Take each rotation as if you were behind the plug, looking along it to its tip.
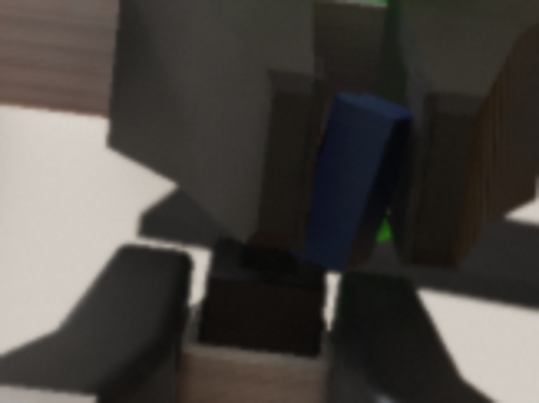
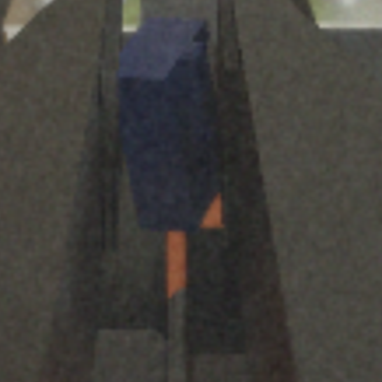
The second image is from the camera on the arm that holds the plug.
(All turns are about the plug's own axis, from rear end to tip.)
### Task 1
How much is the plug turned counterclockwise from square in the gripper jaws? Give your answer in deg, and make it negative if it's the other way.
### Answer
-22
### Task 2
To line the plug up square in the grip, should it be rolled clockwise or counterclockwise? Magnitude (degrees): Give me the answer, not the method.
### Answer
Counterclockwise, 22°
